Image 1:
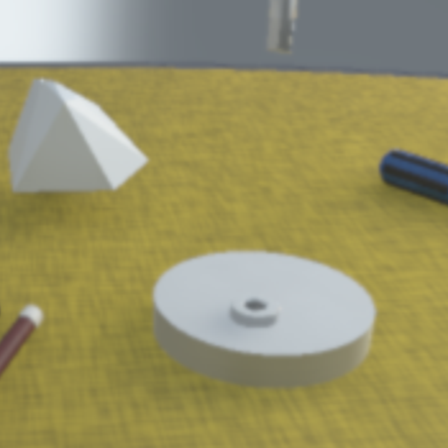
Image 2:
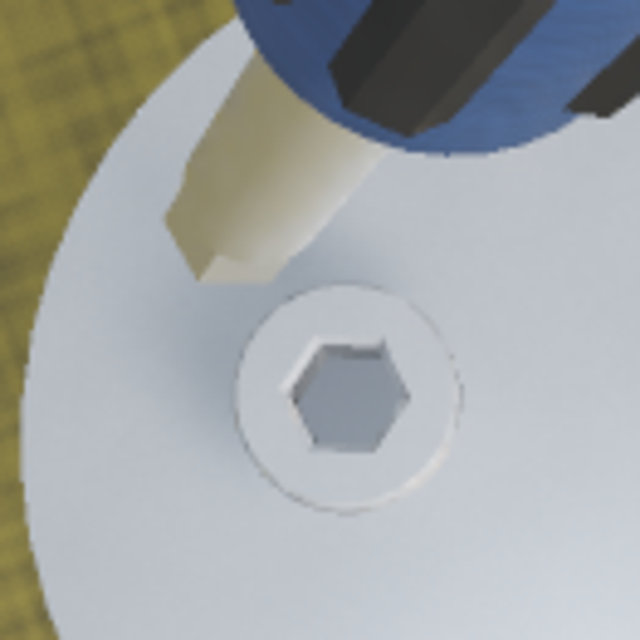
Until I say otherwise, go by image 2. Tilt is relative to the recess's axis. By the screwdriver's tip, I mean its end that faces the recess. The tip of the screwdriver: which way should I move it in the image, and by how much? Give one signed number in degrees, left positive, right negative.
-12°

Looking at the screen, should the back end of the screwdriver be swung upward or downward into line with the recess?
downward

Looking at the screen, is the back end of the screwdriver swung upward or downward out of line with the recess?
upward
